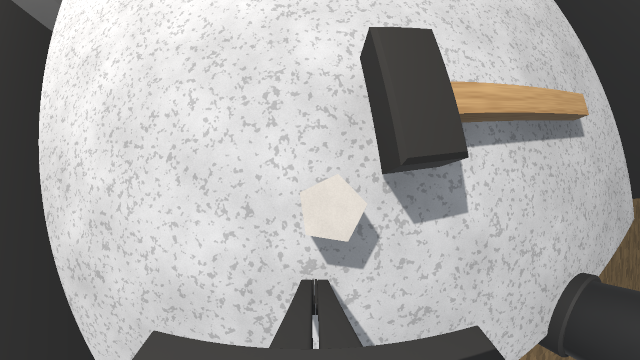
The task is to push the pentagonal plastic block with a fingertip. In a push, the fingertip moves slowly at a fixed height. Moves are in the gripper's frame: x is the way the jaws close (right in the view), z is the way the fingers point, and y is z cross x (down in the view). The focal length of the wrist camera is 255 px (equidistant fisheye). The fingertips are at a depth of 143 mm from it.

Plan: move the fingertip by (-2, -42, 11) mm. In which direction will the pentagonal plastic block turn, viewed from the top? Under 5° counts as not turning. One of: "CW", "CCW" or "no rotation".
CW

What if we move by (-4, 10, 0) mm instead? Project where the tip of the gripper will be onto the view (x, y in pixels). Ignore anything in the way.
(307, 298)
